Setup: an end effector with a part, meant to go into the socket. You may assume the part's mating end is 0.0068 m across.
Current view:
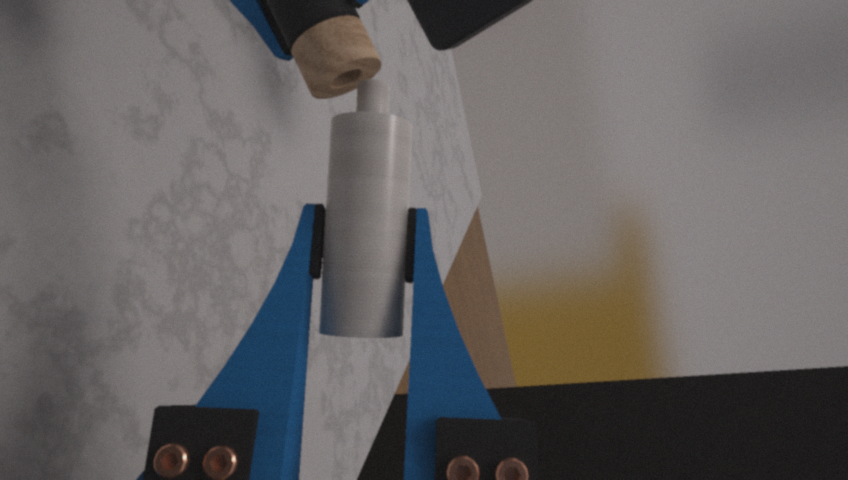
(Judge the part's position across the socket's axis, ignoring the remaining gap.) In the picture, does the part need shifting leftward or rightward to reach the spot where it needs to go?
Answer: It needs shifting leftward.
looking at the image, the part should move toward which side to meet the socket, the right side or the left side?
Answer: the left side
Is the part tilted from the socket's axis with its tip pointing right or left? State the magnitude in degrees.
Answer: 28° right
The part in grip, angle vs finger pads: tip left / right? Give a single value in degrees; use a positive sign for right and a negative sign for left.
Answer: 0
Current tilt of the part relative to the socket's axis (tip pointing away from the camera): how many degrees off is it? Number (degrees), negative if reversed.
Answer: 3
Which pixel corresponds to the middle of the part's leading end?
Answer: [373, 84]
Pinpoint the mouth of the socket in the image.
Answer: [346, 79]
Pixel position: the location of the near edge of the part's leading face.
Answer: [371, 78]
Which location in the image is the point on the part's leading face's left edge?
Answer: [357, 84]
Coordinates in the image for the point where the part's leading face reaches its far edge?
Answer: [375, 90]
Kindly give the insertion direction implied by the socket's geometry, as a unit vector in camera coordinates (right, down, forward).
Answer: [-0.43, -0.90, 0.04]
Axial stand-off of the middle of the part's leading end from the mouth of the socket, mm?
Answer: 4 mm
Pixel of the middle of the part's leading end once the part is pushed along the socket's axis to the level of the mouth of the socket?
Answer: [366, 69]
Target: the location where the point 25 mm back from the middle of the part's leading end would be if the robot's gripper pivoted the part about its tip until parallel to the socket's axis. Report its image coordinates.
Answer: [424, 191]
